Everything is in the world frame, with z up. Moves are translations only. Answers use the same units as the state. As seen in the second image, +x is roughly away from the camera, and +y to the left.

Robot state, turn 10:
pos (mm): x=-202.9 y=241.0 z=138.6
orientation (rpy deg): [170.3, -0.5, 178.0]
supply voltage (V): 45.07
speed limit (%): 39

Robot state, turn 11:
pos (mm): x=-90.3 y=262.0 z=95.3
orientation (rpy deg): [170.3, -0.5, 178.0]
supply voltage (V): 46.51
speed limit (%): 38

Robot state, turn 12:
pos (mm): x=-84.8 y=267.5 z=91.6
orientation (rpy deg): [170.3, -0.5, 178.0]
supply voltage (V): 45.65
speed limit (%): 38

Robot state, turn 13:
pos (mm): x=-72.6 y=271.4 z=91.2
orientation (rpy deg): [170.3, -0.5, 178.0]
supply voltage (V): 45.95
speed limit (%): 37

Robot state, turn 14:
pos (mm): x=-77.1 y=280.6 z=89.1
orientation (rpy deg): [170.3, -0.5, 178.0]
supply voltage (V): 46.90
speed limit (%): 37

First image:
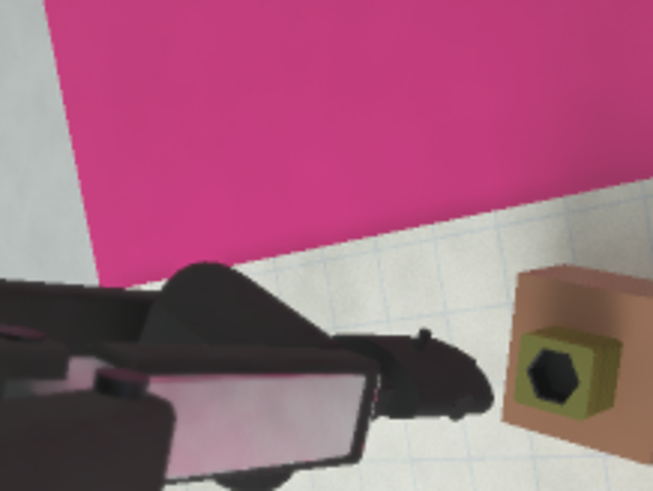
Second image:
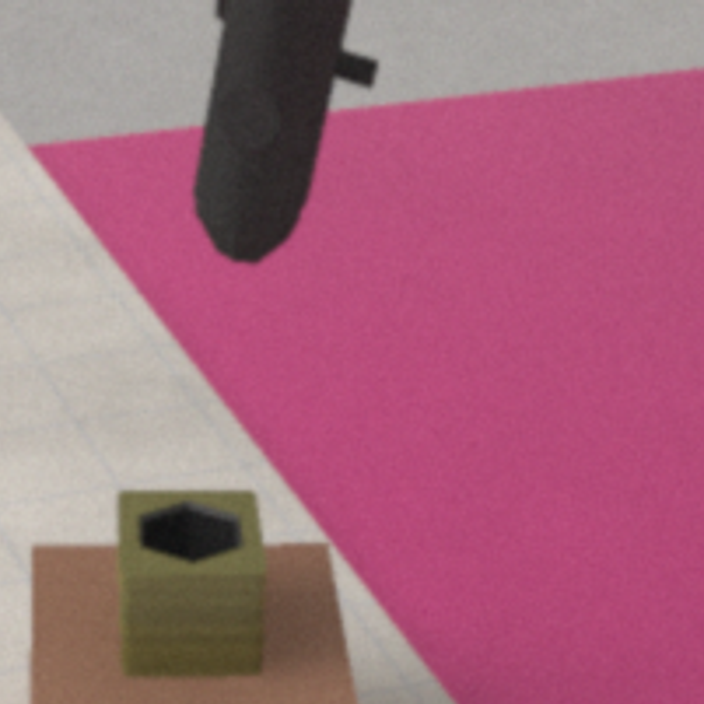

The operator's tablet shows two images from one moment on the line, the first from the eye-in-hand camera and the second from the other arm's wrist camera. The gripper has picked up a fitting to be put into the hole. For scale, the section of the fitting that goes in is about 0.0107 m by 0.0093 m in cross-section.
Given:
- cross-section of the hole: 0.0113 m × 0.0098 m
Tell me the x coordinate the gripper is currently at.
-77.1 mm

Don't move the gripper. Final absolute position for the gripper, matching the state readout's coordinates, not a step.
x=-77.1 y=280.6 z=89.1

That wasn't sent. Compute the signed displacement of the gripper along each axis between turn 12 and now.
x=7.7 y=13.1 z=-2.5

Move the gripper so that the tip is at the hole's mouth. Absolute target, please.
x=-80.1 y=285.1 z=61.0

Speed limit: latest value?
37%
